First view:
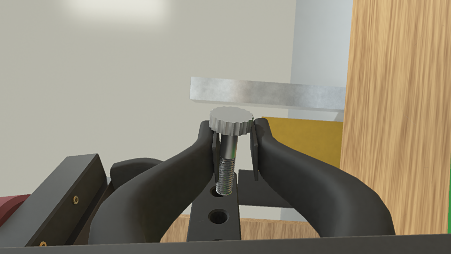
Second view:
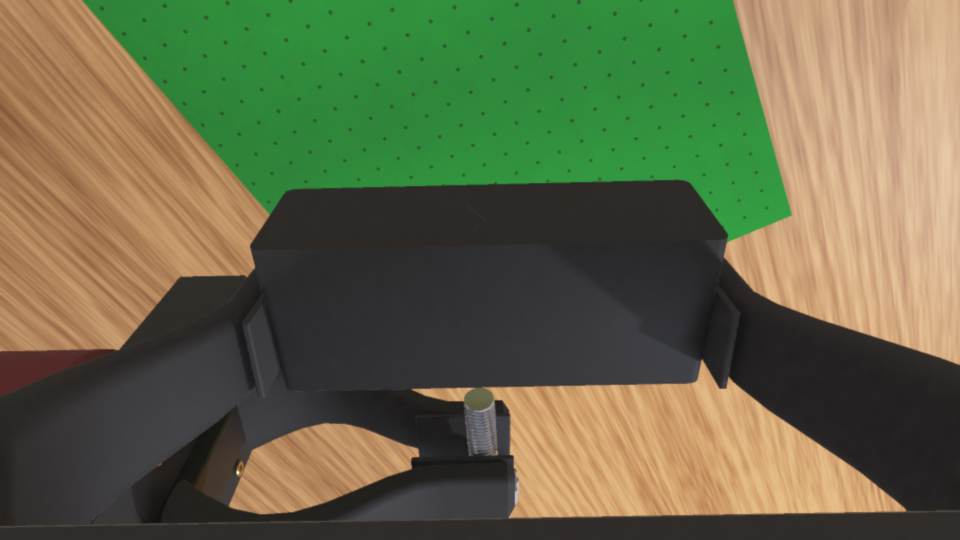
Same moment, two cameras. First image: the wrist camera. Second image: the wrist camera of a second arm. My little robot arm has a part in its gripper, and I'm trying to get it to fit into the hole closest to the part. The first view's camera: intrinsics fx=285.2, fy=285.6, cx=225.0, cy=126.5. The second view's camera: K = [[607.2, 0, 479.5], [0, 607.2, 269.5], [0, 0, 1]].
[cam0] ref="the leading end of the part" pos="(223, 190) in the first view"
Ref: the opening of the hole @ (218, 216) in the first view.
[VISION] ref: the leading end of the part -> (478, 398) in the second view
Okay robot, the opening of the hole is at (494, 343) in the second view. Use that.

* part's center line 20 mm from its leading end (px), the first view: (227, 155)
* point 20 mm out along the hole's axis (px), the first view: (217, 185)
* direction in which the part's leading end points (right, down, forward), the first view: [-0.09, 0.91, 0.41]
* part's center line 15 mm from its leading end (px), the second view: (481, 436)
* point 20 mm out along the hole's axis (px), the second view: (495, 407)
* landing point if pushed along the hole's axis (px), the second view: (476, 335)
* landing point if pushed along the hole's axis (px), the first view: (224, 221)

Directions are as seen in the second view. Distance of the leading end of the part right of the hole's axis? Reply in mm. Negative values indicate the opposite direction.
-4

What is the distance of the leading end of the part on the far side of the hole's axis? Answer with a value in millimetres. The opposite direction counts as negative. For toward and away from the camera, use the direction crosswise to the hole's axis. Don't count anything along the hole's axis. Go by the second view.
3

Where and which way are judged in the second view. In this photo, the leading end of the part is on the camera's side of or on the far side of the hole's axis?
far side

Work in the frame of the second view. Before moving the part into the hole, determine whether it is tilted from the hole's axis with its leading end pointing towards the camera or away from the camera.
towards

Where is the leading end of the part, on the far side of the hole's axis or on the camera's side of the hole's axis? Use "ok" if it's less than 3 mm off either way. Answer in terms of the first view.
camera's side

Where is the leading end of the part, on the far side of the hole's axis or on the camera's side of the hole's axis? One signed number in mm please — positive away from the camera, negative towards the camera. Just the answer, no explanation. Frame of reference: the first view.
-4

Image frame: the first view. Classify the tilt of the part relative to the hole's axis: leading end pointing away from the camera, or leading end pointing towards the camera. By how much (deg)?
1° towards
